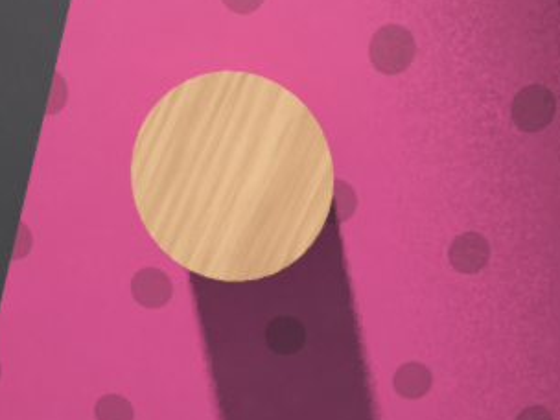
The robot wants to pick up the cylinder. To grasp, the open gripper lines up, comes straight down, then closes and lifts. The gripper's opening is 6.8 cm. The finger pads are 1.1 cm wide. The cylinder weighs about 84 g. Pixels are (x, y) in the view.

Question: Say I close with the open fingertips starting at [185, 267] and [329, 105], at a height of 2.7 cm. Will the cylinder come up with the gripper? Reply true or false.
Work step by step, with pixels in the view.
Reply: Way in: clear.
The fingers overlap it by 3.2 cm from their tips.
Width at the pads: 5.4 cm
Once gripped, the pads press on it head-on.
Weight: about 84 g
Center of mass: [240, 173], 0.7 cm horizontally from the middle of where it's gripped
The pads can hold that.
Answer: true
